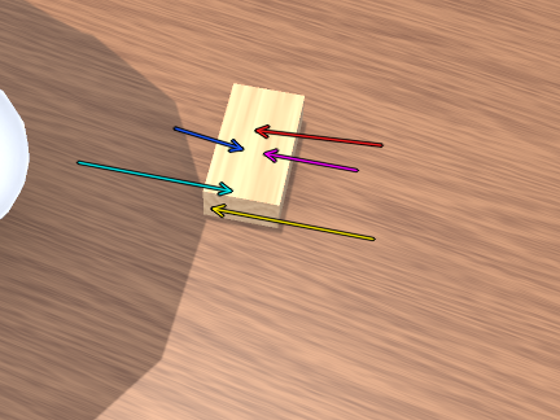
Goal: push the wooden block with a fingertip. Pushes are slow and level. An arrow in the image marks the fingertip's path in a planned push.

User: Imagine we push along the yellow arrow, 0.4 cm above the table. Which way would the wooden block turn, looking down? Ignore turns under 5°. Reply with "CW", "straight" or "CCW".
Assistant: CW
